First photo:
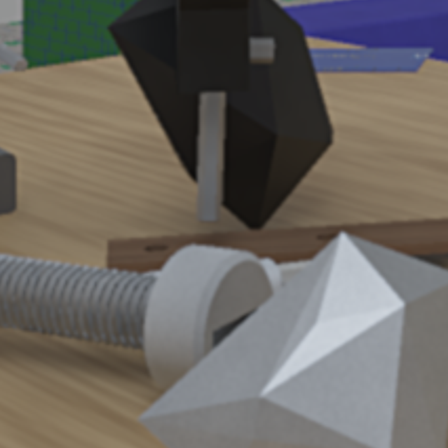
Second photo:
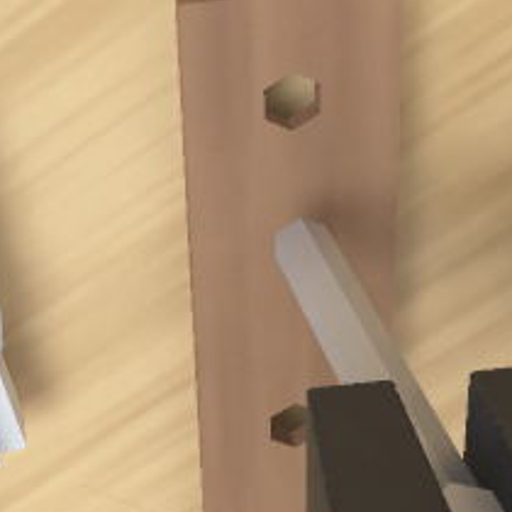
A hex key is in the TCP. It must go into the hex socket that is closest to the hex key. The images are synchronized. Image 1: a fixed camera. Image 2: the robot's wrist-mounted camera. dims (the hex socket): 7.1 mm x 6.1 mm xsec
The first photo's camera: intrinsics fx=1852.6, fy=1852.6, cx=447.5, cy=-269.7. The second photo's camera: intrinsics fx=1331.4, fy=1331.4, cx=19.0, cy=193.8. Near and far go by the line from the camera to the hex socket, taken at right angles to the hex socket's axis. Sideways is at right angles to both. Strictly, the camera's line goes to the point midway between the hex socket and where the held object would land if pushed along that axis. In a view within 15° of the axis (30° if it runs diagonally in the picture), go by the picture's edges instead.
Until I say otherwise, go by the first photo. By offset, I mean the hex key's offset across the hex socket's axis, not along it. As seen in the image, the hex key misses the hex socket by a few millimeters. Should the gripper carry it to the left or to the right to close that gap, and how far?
To the left, 13.5 mm
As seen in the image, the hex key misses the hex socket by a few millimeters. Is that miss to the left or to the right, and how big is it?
To the right, 13.5 mm
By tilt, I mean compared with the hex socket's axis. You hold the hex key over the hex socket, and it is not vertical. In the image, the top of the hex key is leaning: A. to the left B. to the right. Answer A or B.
B
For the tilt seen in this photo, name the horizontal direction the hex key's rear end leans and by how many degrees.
Right, 3°
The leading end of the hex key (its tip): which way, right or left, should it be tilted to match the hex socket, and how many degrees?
Right, 3°
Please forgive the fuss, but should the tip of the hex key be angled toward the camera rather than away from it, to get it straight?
No
